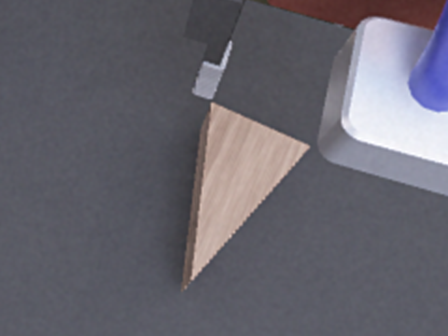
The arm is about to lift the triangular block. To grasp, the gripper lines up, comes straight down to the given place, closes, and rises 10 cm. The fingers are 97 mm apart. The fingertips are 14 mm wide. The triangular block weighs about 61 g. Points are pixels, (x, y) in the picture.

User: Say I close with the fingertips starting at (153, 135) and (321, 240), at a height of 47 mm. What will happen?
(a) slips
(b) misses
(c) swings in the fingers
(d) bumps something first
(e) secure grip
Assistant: b
